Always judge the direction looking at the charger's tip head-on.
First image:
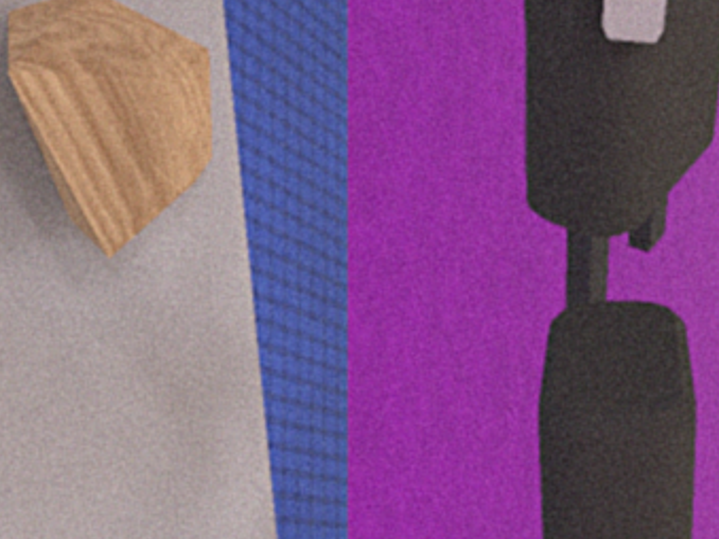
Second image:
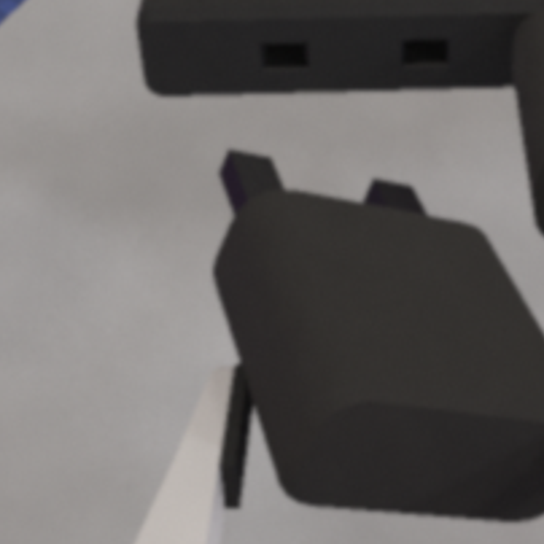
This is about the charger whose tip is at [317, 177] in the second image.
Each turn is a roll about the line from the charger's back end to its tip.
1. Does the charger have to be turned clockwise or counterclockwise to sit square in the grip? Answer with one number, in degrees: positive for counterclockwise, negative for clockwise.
-25
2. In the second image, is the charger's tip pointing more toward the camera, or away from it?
away
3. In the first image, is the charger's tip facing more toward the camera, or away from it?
away
